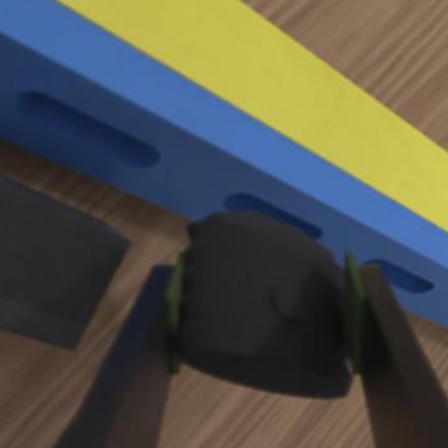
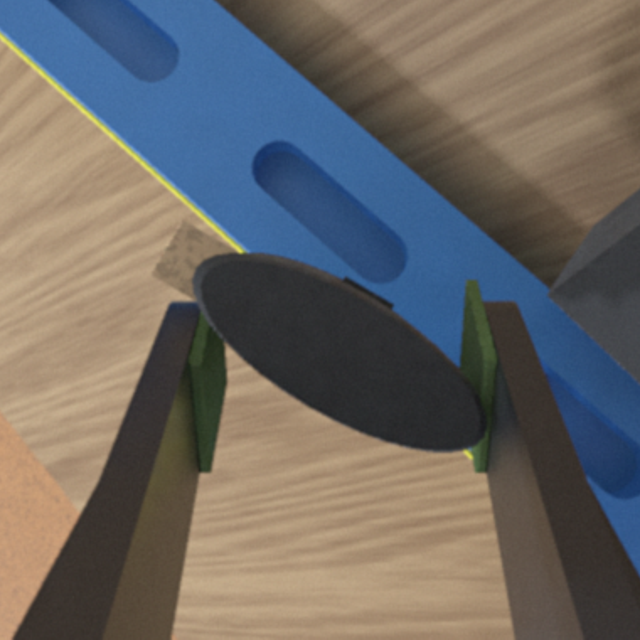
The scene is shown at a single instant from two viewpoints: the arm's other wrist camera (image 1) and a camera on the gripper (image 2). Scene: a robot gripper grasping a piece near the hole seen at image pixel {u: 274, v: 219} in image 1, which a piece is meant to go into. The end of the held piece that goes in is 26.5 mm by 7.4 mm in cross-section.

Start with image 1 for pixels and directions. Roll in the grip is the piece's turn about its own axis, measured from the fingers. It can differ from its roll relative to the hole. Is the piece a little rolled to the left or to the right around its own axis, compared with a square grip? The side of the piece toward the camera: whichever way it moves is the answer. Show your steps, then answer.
Across its leading end, its midline runs from [243, 213] to [297, 234]
Square in the fingers, that would run from [239, 223] to [303, 224]
So it's rolled about 30° to the right
Final answer: right
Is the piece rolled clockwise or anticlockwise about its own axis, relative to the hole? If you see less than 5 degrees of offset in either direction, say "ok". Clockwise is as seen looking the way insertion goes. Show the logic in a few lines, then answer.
Across its leading end, its midline runs from [243, 213] to [297, 234]
Matched to the hole, that would run from [247, 210] to [294, 237]
So it's rolled about 11° anticlockwise
Final answer: anticlockwise
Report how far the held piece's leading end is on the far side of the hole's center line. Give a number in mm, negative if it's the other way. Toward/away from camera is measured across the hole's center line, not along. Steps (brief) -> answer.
Leading end at [271, 224], hole at [274, 219]
Gap along the axis ≈ 11.4 mm
Pushed straight in, it lands at [270, 174]
Its miss has a component of 45.2 px nearer to the camera
Scale that way ≈ 2.69 px/mm
Offset = 45.2 / 2.69 = 16.8 mm
Final answer: -16.8
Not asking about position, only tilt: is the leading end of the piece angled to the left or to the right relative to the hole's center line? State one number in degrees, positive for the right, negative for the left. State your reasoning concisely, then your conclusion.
Leading end at [271, 224]
20 mm back along its center line: [268, 320]
If it were straight, that would be at [272, 326]
The difference has a component of 3.0 px to the left
At about 6.02 px/mm, that's 3.0 / 6.02 = 0.5 mm
Its rear end leans asin(0.5 / 20) = 1° that way, so its leading end points to the right
Final answer: 1
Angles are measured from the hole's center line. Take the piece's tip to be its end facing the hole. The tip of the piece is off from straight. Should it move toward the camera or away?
toward
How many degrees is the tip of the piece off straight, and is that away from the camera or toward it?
7°, away from the camera
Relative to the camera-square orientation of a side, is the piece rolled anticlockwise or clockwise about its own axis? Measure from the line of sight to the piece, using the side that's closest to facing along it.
clockwise
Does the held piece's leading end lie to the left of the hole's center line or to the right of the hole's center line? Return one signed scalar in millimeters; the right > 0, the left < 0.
-0.7
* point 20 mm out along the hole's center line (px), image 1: [275, 303]
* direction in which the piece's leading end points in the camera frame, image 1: [0.03, -0.80, 0.60]
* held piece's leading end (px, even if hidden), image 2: [335, 328]
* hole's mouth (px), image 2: [329, 211]
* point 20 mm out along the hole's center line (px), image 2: [326, 185]
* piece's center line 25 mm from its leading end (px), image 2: [339, 350]
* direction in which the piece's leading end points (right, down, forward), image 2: [-0.03, 0.03, 1.00]
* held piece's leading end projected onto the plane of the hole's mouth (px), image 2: [336, 331]
